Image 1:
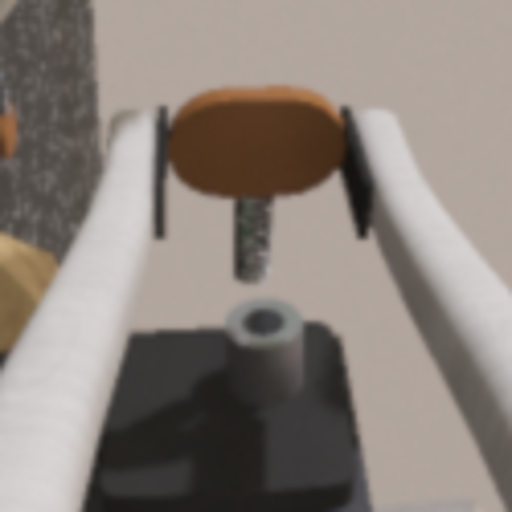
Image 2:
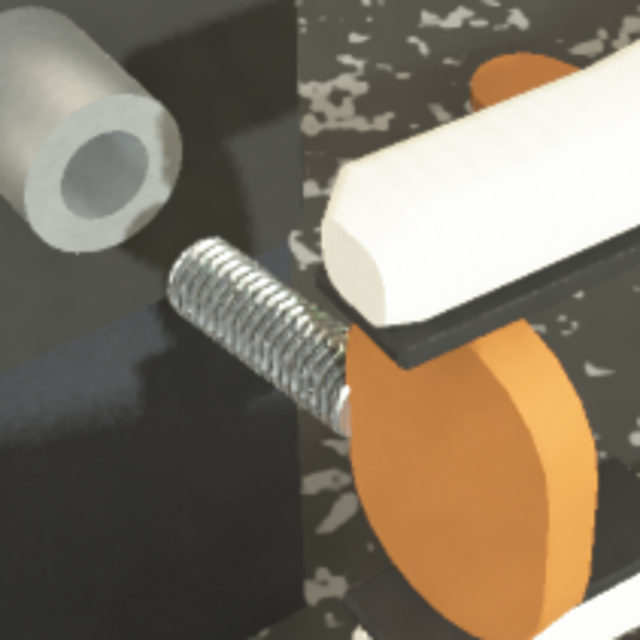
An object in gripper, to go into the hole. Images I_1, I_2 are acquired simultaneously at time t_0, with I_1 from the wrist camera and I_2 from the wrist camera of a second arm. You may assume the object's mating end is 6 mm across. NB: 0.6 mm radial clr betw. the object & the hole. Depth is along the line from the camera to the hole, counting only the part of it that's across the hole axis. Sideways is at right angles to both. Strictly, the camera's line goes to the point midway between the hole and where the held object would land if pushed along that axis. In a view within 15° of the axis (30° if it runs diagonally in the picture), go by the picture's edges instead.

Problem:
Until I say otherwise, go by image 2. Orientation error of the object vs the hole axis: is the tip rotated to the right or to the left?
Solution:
left
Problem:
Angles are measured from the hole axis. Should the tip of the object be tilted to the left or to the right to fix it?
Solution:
The tip should be tilted to the right.
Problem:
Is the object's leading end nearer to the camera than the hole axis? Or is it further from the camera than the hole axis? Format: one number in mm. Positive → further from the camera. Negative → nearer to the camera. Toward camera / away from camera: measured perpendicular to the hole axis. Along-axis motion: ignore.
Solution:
1.9
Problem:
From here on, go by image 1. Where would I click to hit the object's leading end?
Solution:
[250, 272]
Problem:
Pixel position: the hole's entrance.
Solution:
[263, 322]
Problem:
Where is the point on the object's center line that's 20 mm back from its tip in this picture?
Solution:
[254, 175]
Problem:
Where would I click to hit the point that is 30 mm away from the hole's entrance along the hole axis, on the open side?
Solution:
[258, 171]
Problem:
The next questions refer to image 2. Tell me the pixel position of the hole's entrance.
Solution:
[105, 175]
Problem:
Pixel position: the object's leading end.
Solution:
[199, 275]
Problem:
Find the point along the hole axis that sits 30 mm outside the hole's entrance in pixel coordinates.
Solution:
[347, 421]
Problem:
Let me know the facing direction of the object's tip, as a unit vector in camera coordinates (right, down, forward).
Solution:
[-0.66, -0.52, 0.54]
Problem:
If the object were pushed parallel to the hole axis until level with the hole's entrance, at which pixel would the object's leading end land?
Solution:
[117, 191]
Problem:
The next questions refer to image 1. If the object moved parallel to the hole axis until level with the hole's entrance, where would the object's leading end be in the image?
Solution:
[252, 326]
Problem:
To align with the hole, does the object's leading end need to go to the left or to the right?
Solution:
right
